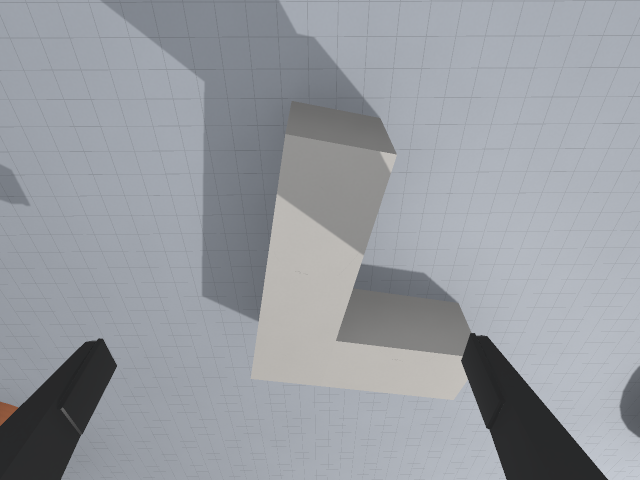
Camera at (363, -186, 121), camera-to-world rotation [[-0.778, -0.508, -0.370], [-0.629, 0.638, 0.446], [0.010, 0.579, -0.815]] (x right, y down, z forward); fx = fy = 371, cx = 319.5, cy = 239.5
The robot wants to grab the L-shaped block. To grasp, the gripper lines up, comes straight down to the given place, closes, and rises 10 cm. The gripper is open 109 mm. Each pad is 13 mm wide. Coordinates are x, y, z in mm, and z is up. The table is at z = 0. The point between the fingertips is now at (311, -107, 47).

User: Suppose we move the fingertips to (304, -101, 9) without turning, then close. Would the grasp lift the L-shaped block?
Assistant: Yes.

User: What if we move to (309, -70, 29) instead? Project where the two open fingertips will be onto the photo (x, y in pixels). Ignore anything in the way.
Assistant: (102, 363) and (378, 359)

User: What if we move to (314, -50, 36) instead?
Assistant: (62, 398) and (336, 394)

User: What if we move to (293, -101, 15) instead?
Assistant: (185, 312) and (455, 309)

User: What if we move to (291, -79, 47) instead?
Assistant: (137, 413) and (438, 409)

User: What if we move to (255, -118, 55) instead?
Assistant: (278, 421) and (605, 416)

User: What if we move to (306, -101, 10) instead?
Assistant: (158, 287) and (430, 283)

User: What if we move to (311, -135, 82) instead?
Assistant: (85, 426) and (635, 418)
